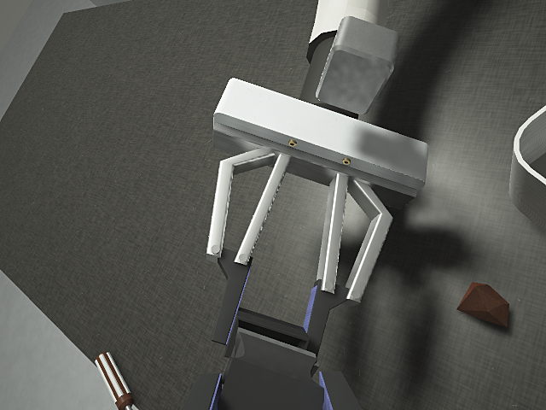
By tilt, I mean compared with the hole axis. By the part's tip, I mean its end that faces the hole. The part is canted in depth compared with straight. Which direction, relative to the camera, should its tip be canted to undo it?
Away from the camera
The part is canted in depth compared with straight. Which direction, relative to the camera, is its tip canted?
Toward the camera
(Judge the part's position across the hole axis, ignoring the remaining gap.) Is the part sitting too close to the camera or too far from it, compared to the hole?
Too close
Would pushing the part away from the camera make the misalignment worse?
No
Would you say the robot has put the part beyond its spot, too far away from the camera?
No
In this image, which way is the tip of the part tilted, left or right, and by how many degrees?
Right, 4 degrees
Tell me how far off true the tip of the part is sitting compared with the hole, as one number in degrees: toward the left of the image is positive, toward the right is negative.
-4°
